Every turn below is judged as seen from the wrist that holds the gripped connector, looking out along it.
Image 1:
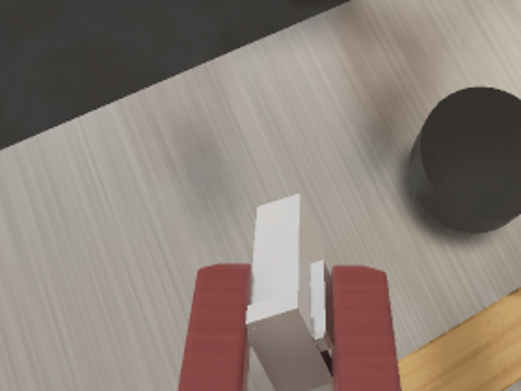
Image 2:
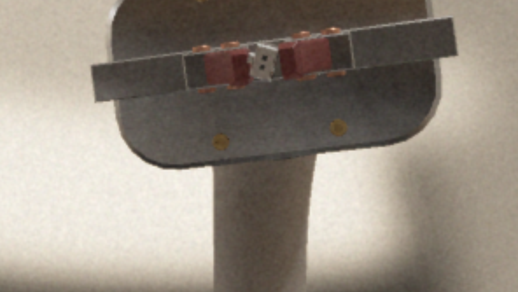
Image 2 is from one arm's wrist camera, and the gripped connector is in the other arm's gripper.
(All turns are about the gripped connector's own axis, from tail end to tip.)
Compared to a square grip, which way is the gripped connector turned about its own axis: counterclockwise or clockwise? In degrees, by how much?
22.5° counterclockwise

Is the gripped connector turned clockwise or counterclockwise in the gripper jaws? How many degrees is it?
22.5° counterclockwise
